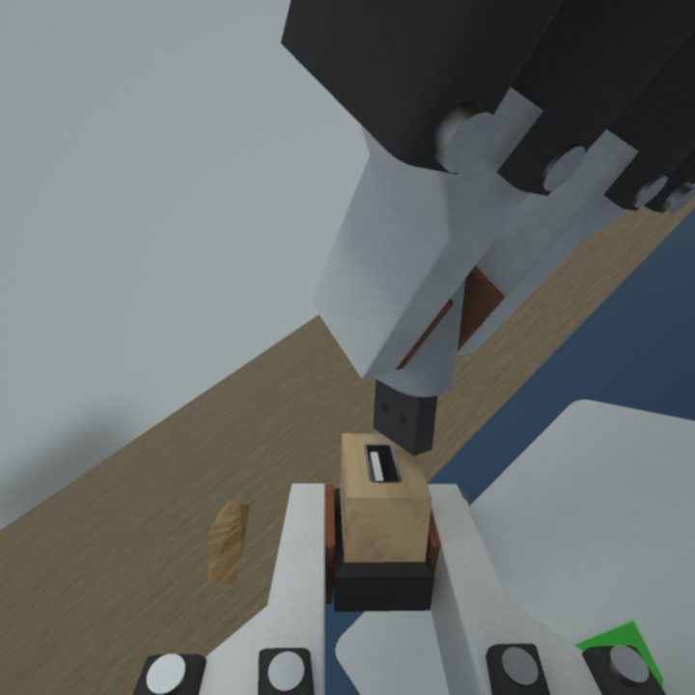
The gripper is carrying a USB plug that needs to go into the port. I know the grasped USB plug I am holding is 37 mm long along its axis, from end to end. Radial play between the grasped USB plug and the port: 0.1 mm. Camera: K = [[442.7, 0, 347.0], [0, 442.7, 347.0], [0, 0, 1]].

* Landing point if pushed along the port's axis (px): (399, 461)
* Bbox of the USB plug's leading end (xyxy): [372, 423, 433, 457]
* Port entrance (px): (381, 461)
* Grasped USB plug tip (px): (401, 439)
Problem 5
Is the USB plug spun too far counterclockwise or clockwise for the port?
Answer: Counterclockwise
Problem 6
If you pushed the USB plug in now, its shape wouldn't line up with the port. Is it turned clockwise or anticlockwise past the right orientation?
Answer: It's turned anticlockwise past it.
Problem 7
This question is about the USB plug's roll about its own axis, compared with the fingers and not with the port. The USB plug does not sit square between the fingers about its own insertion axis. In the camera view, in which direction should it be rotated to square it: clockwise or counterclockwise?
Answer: Counterclockwise
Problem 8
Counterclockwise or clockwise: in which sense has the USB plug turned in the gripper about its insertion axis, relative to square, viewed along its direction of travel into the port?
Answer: Clockwise
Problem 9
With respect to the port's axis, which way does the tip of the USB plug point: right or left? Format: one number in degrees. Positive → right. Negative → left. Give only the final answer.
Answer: 0.2
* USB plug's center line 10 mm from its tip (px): (405, 388)
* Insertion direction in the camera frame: [-0.04, 0.95, 0.30]
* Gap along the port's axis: 4.7 mm
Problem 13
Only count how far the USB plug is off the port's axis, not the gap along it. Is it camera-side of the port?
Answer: No.
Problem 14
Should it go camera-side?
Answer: Yes.
